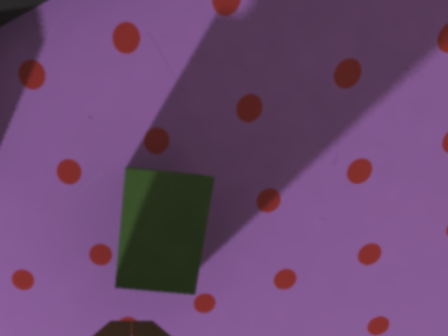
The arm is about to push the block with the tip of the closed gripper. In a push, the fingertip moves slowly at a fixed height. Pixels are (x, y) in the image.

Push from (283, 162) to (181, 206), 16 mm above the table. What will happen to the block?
It slides, and turns counterclockwise by about 20° (seen from above).
